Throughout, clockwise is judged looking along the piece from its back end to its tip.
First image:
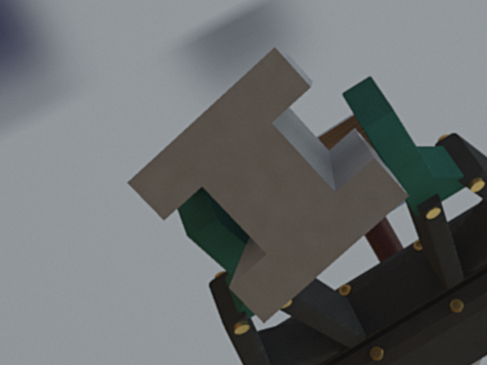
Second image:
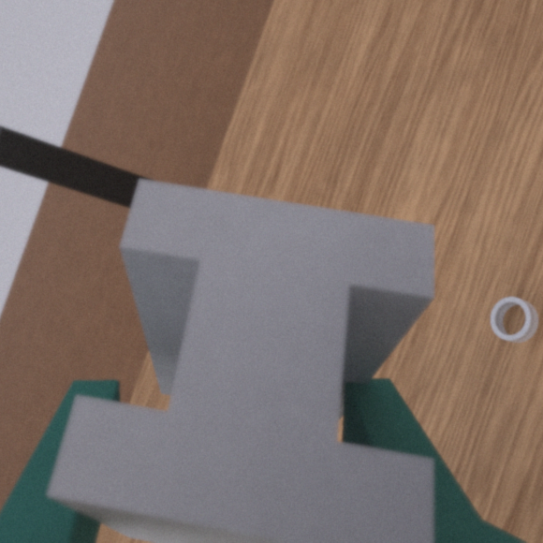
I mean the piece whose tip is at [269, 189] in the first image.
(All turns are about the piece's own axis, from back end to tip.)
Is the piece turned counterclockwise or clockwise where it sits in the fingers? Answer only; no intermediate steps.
Clockwise
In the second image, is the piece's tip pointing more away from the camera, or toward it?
Away
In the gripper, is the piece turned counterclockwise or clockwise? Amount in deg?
Clockwise, 10.2°
